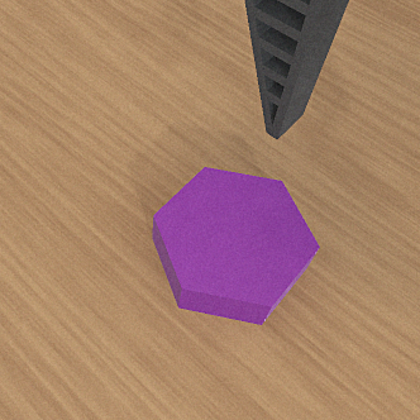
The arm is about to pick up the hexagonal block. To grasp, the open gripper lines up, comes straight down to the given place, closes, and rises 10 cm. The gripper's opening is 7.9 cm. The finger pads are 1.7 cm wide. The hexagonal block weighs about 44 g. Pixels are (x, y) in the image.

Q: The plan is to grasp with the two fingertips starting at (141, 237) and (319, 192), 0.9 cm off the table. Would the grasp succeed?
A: Yes
